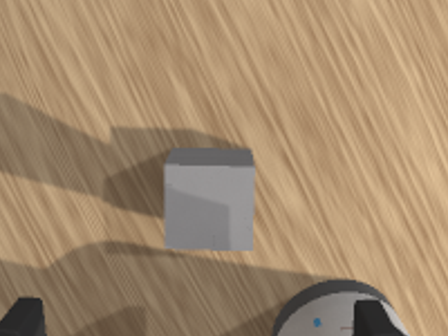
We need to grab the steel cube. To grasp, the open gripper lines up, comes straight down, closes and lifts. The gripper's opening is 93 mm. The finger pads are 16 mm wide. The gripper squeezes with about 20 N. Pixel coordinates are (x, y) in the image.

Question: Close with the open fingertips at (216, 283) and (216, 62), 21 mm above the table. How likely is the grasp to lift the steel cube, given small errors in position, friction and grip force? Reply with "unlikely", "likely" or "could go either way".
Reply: likely
